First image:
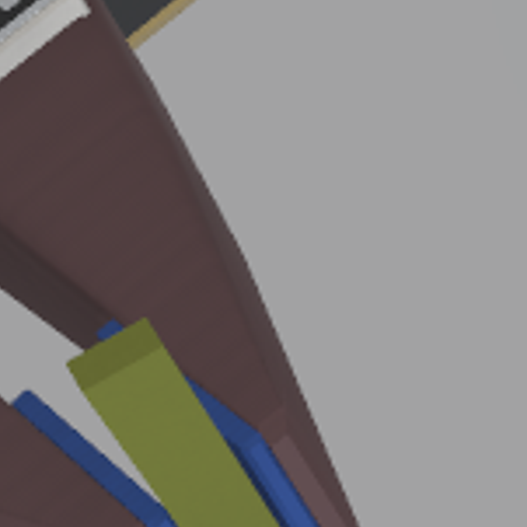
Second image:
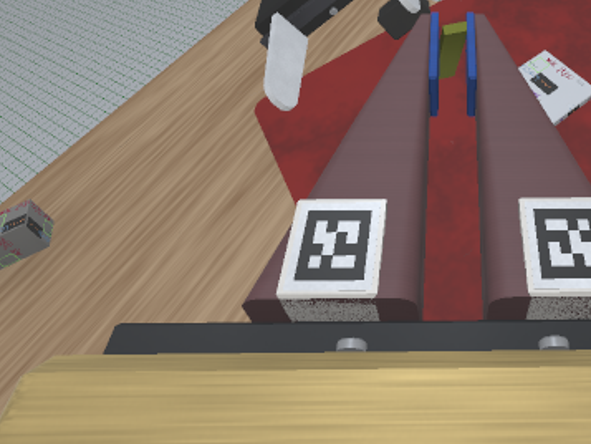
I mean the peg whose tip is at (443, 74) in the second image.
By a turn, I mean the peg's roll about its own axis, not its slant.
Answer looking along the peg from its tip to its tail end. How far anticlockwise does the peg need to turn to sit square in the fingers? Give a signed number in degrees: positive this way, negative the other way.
13

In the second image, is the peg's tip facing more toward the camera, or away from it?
Away

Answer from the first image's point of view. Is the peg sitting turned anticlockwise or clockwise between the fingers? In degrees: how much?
13° clockwise

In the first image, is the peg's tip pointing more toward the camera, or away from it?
Toward

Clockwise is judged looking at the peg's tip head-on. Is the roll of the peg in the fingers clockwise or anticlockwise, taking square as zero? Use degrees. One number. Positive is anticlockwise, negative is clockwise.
-13
